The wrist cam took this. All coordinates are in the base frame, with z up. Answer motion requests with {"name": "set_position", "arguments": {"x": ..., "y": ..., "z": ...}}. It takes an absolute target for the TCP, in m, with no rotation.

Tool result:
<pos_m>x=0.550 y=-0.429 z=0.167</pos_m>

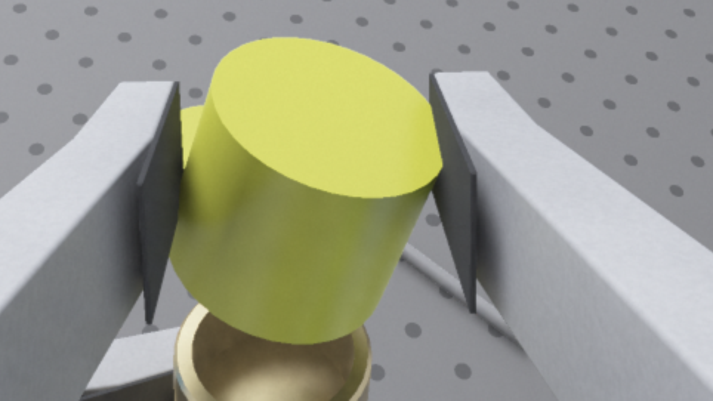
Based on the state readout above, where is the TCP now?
x=0.550 y=-0.429 z=0.167

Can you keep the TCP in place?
{"name": "set_position", "arguments": {"x": 0.550, "y": -0.429, "z": 0.167}}
